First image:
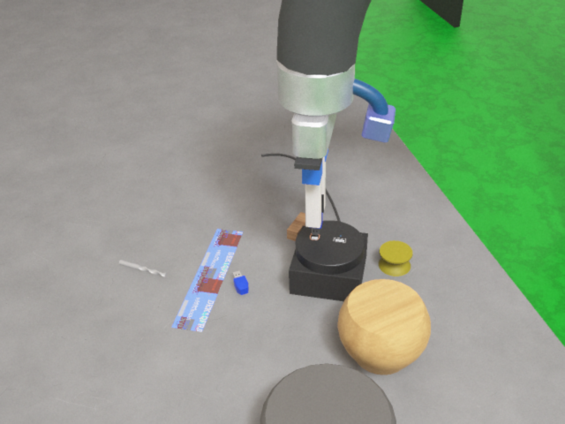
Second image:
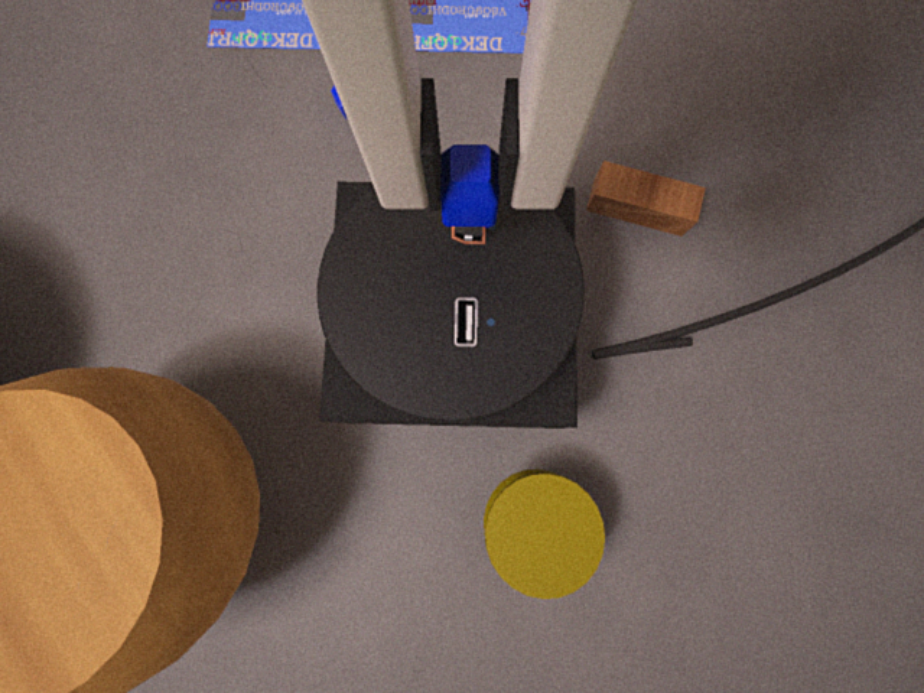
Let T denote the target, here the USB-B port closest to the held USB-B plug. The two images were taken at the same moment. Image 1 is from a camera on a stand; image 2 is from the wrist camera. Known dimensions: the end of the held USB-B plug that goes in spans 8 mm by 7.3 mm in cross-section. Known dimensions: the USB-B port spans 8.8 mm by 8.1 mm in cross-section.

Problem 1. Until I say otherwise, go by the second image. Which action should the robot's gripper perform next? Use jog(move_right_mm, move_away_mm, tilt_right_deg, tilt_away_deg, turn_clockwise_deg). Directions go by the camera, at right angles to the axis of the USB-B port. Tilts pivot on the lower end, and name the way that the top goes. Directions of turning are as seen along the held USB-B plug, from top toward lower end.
jog(-0.1, 1.2, -1, -1, 1)

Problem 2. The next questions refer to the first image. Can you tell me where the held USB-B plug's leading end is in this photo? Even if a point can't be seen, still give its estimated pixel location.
(315, 233)

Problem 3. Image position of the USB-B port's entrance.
(314, 237)

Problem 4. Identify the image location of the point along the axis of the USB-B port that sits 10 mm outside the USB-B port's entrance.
(314, 230)

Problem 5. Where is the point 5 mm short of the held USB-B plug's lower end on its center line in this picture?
(315, 229)

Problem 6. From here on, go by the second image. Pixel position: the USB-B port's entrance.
(468, 226)

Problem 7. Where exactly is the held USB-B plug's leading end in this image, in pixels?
(468, 222)

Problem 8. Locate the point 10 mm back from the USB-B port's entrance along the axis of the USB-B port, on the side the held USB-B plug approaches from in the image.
(468, 211)

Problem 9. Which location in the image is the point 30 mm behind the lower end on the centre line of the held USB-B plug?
(470, 163)

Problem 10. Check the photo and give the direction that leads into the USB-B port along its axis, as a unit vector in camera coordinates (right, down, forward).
[0.00, 0.17, 0.98]

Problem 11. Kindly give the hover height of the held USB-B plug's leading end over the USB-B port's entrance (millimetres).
5.7 mm

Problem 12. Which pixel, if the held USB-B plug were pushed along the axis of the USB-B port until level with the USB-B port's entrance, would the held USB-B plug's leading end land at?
(468, 230)

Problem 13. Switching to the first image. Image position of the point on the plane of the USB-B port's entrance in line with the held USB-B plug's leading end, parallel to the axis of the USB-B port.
(315, 237)
